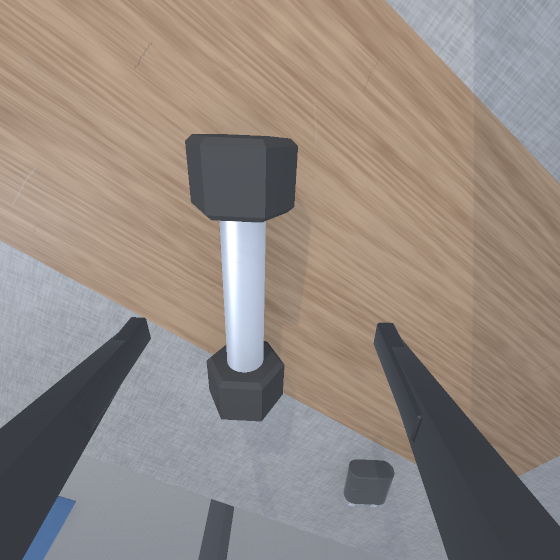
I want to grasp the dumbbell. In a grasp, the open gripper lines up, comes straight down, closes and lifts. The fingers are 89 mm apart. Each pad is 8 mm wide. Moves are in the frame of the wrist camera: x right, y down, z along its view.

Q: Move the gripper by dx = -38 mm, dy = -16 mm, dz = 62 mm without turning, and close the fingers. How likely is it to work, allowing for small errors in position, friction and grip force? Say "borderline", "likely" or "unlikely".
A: likely
